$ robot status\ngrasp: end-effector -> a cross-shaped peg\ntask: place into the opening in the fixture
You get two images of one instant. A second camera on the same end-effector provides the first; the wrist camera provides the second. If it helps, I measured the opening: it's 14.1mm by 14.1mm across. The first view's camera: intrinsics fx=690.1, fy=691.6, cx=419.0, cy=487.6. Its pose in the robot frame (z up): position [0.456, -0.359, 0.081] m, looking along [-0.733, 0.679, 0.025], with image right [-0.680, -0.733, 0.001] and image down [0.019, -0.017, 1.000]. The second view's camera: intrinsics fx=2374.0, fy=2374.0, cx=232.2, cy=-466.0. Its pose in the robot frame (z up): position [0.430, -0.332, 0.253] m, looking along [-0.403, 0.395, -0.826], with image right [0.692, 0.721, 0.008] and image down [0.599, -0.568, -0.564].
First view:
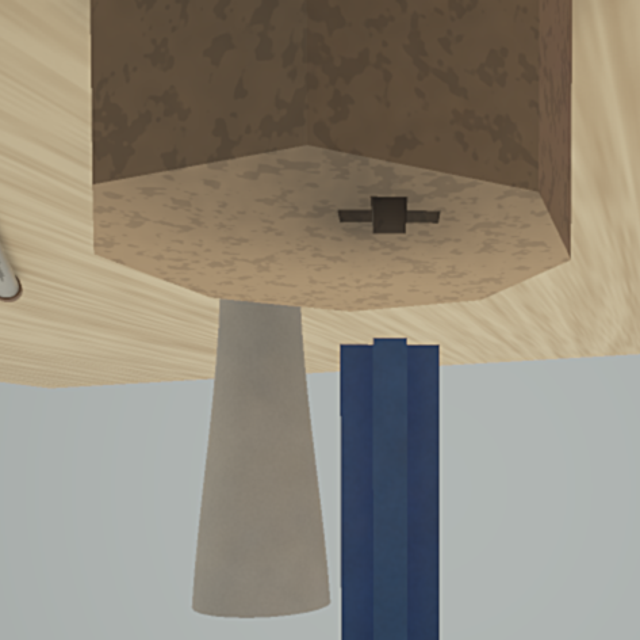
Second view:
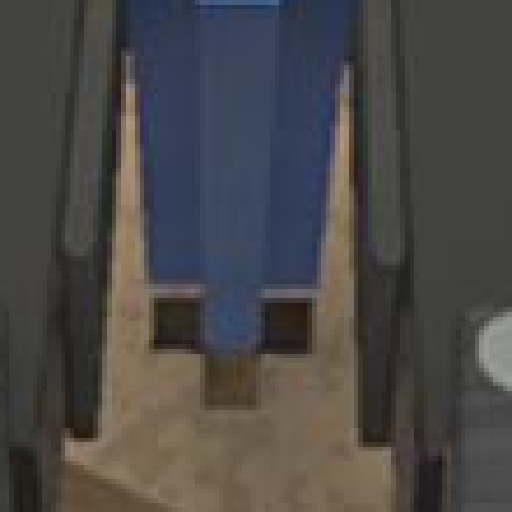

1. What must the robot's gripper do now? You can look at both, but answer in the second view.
It's lined up and straight, so push it straight in.

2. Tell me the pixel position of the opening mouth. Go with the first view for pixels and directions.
(389, 216)

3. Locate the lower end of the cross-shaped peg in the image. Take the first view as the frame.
(389, 347)

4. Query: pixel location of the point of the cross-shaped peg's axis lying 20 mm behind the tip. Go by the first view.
(390, 490)

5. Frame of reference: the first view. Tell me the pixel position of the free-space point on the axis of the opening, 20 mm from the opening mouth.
(389, 361)

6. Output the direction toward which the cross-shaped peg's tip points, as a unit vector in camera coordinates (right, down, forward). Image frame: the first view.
[0.00, -1.00, -0.02]

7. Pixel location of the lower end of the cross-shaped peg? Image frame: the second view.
(233, 259)

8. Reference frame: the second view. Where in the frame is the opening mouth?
(232, 325)

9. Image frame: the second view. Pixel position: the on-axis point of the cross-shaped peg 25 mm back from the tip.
(235, 150)

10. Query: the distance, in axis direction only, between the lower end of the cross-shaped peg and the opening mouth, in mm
18.0

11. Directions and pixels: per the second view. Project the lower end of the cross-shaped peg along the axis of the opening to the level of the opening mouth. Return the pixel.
(231, 324)

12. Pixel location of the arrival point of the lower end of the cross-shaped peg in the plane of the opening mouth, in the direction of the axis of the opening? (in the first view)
(389, 216)

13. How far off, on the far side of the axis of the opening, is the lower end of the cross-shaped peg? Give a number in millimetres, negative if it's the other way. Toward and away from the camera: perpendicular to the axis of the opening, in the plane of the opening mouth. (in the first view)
0.0
